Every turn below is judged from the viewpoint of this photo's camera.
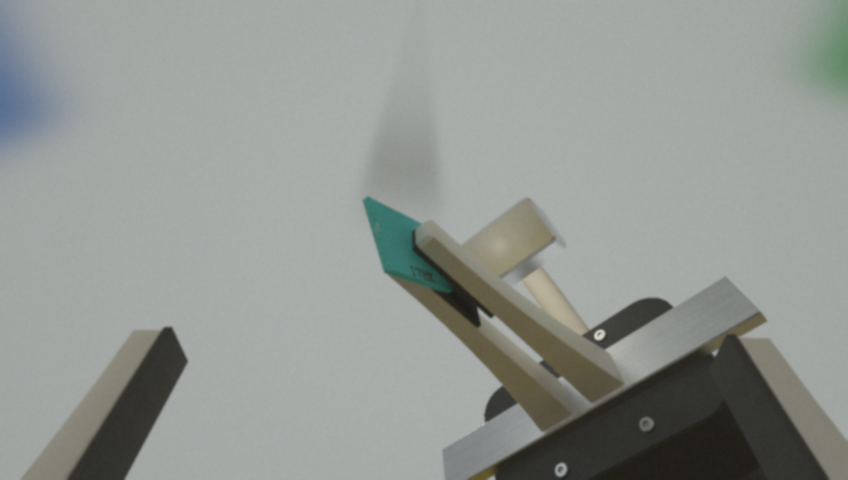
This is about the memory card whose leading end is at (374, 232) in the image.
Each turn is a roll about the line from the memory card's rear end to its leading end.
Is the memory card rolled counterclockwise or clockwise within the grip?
clockwise

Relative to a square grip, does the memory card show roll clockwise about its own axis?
yes
